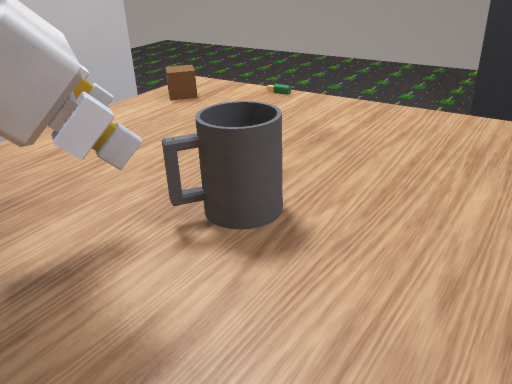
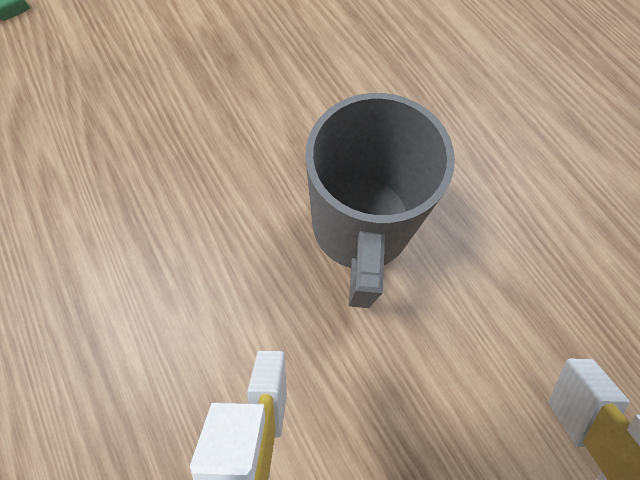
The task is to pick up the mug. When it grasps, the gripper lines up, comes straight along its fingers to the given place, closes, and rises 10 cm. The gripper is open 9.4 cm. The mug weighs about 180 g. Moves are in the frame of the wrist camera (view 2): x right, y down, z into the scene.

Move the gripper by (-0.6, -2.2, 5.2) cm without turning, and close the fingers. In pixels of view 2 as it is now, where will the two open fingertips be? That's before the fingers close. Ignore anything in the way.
(284, 289) and (474, 294)

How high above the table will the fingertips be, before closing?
5.2 cm

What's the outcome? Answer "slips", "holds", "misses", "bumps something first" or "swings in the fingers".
holds

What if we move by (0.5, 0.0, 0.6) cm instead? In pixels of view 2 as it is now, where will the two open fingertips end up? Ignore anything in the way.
(300, 367) and (557, 374)

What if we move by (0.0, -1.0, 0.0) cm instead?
(286, 345) and (555, 352)

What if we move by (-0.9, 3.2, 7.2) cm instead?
(282, 382) and (452, 387)

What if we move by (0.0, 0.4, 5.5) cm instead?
(296, 340) and (483, 345)

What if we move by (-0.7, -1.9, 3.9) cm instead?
(277, 302) and (482, 306)

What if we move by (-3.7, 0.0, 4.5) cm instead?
(218, 338) and (415, 343)
